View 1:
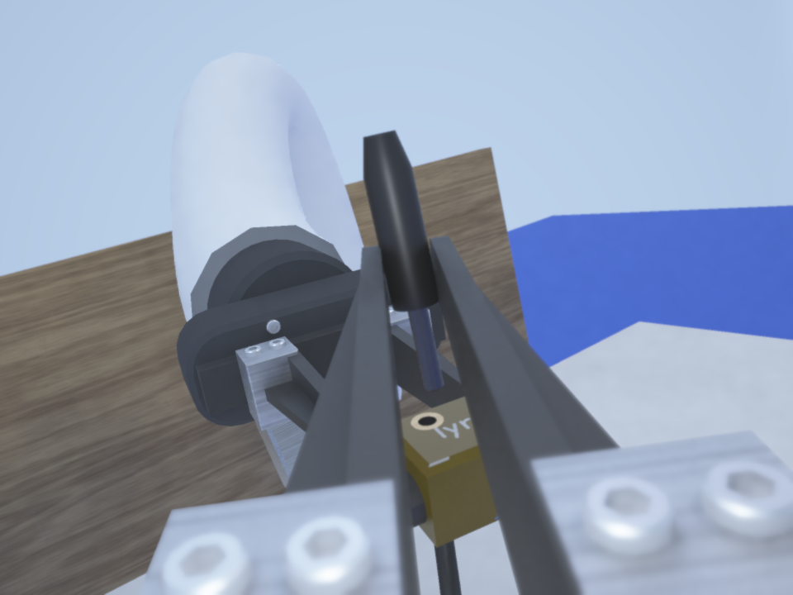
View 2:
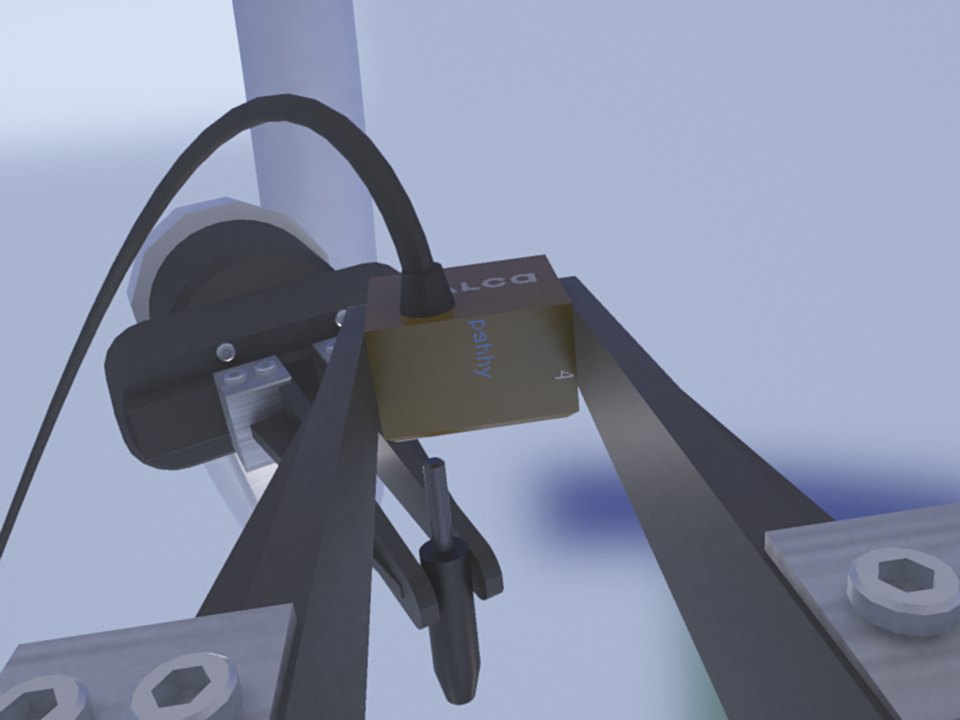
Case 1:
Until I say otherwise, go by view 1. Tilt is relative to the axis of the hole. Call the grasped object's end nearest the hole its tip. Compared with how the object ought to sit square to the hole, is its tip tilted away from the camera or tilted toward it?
Toward it
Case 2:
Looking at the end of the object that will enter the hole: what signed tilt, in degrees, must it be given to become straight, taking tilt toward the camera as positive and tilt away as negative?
-5.3°
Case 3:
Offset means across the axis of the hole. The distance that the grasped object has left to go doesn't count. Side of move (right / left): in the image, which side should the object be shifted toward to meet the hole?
Left
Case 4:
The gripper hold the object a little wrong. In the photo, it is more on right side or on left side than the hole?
Right side
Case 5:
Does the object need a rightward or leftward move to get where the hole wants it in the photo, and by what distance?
Leftward, 2 mm
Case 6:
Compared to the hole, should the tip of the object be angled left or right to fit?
Left.
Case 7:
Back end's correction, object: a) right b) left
a
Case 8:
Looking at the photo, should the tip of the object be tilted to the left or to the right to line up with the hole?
To the left.
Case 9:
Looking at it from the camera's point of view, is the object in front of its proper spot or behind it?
front
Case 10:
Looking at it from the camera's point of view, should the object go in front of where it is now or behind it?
behind
